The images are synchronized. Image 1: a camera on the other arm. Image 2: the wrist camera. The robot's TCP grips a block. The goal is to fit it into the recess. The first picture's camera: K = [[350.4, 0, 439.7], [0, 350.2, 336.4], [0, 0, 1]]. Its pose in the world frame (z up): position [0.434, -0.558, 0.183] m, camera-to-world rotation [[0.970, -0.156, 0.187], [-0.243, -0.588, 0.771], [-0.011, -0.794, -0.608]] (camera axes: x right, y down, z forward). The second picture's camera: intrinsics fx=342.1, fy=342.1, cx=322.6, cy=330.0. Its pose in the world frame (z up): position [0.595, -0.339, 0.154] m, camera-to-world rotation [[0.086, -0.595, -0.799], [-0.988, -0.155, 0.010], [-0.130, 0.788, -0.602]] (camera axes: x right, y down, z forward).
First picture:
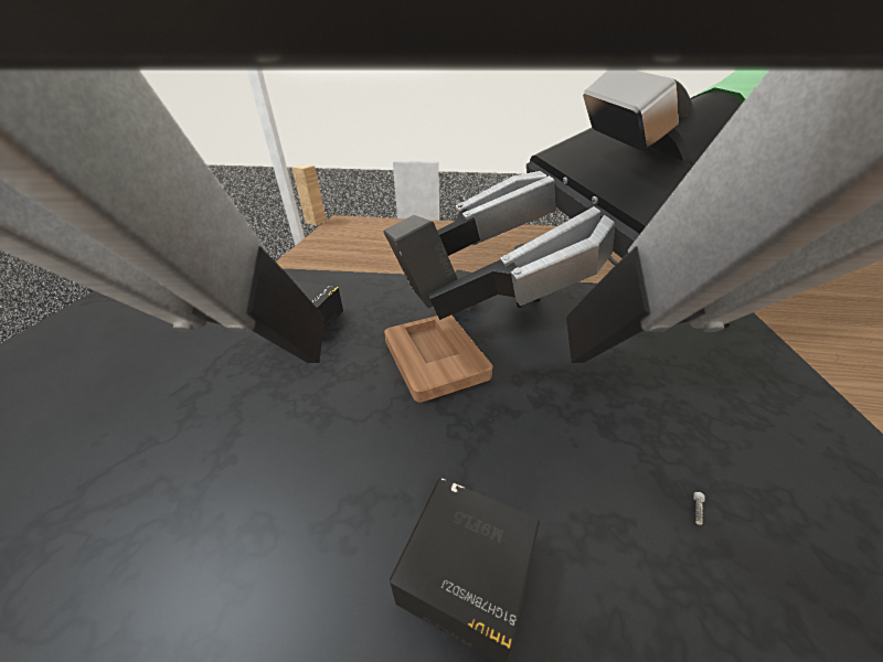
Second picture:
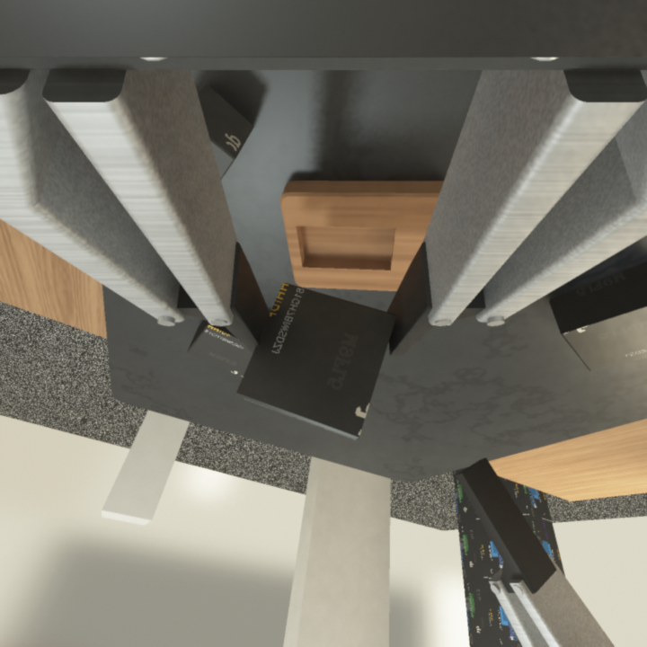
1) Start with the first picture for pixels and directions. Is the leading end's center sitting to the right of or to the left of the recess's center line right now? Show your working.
Leading end at (435, 289), recess at (430, 340)
Gap along the axis ≈ 45.6 mm
Pushed straight in, it lands at (436, 340)
Its miss has a component of 5.9 px to the right
Scale that way ≈ 1.26 px/mm
Offset = 5.9 / 1.26 = 4.7 mm
So: Right
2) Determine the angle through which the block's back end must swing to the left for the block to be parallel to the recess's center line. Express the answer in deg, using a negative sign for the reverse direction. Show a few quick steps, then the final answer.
Leading end at (435, 289)
30 mm back along its center line: (417, 252)
If it were straight, that would be at (434, 250)
The difference has a component of 16.9 px to the left
At about 1.49 px/mm, that's 16.9 / 1.49 = 11.3 mm
Its back end leans asin(11.3 / 30) = 22° that way, so its leading end points to the right
So: -22
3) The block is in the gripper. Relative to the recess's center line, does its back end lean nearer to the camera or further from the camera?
Further
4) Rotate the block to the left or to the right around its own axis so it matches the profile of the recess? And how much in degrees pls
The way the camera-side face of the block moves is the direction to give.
3° right
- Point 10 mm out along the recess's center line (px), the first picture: (430, 329)
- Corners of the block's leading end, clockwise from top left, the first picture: (413, 289), (440, 274), (460, 290), (429, 307)
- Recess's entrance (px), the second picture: (345, 249)
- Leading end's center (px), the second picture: (340, 309)
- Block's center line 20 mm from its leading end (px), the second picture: (324, 351)
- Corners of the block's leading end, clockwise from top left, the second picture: (286, 282), (394, 314), (389, 333), (295, 305)
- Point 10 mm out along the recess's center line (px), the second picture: (343, 261)
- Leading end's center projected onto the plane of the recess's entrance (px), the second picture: (348, 242)
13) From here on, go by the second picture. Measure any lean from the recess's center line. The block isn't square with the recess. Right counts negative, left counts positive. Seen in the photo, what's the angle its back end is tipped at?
11°
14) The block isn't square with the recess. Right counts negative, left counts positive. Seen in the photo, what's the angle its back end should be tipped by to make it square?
-11°
